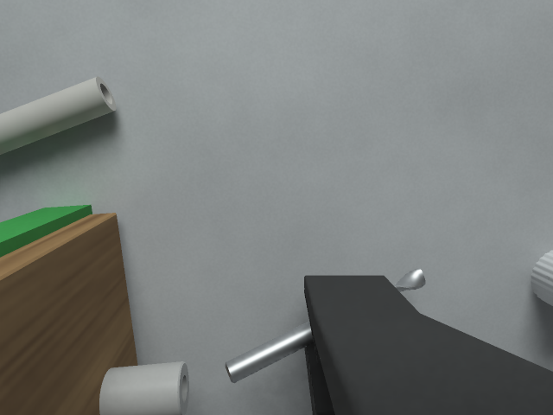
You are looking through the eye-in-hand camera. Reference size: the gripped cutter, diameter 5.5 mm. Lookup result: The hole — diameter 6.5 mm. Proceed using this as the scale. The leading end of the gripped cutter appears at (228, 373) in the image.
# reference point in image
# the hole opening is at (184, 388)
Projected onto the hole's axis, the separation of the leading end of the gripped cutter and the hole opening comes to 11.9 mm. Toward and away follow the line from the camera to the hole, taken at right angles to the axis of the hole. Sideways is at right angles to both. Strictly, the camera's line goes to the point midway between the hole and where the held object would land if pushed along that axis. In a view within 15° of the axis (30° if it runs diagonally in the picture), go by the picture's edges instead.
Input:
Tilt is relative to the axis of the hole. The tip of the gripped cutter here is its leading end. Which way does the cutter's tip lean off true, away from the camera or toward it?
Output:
Toward
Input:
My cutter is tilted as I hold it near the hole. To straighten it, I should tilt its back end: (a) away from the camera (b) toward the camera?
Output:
b
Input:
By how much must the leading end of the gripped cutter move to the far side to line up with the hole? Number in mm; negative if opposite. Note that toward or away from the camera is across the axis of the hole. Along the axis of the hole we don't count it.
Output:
5.1
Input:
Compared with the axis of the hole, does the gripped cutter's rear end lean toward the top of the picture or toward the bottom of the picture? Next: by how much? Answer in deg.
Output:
Up, 21°
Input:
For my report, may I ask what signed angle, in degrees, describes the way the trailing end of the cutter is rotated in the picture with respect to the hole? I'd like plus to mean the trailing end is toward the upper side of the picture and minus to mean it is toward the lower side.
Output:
+21°
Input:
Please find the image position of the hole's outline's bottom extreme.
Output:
(184, 402)
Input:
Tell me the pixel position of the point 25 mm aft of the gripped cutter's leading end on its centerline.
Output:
(314, 330)
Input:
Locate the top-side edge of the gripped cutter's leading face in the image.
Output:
(224, 365)
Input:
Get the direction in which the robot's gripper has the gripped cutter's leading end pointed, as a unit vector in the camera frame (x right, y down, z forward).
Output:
[-0.90, 0.36, -0.25]
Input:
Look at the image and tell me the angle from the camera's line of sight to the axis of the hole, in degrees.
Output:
79°
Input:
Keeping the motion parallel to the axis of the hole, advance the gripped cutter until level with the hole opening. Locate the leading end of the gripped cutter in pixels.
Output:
(180, 377)
